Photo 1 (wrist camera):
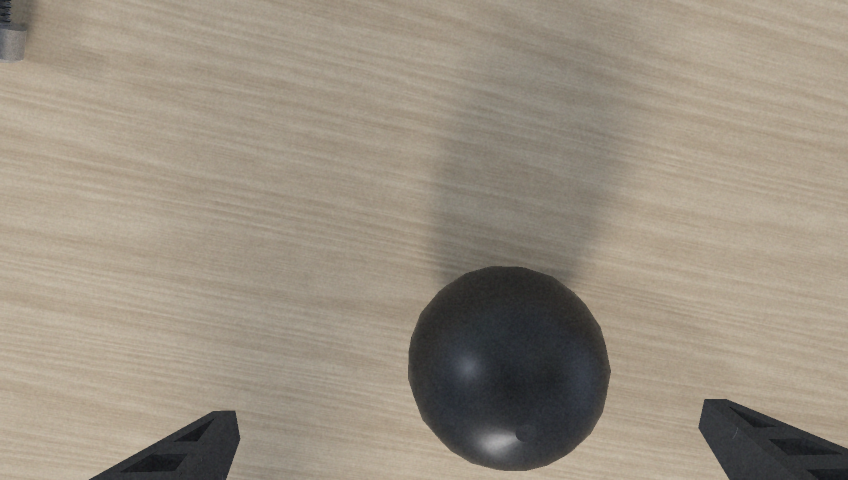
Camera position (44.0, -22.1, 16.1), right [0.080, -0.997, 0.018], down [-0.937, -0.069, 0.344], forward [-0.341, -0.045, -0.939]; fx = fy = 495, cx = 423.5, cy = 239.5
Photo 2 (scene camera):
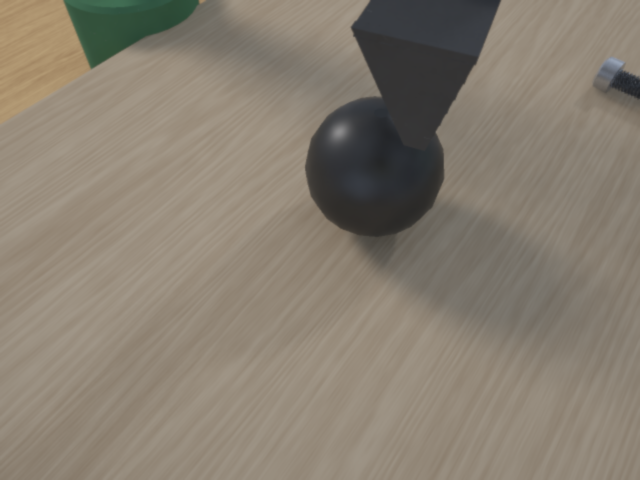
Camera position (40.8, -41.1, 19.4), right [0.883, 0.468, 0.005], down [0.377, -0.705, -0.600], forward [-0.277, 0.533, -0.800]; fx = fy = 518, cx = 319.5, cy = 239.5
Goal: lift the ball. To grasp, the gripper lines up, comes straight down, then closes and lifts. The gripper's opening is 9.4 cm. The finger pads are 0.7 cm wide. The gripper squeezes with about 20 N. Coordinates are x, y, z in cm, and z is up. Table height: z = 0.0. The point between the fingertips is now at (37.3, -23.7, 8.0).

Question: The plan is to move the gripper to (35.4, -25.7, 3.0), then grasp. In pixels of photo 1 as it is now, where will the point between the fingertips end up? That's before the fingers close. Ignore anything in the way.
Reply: (510, 363)

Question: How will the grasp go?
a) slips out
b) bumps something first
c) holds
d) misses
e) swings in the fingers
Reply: c

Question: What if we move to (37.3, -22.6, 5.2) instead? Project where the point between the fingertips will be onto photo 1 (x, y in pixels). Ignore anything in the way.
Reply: (416, 342)
